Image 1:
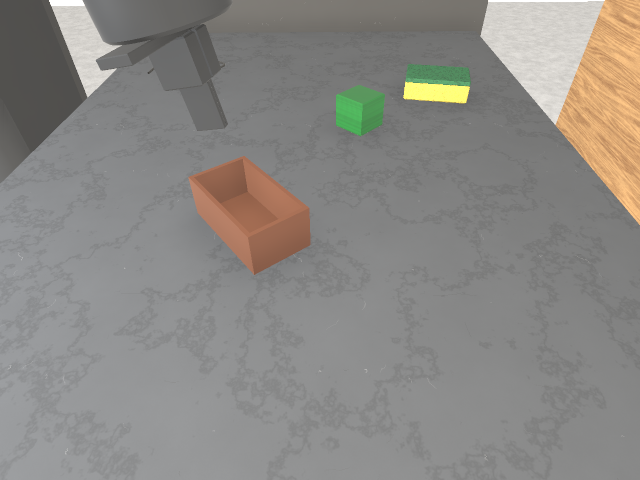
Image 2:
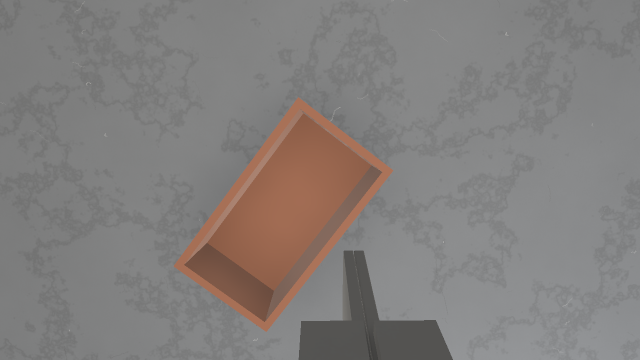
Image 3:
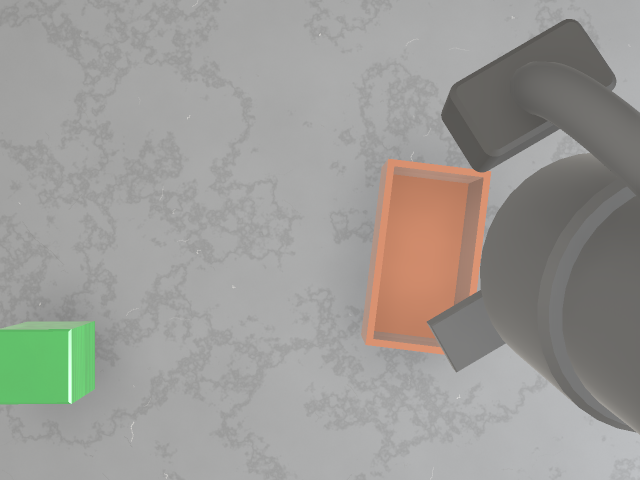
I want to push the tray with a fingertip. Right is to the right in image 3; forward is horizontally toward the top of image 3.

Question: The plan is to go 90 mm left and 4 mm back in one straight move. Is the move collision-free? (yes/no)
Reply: yes
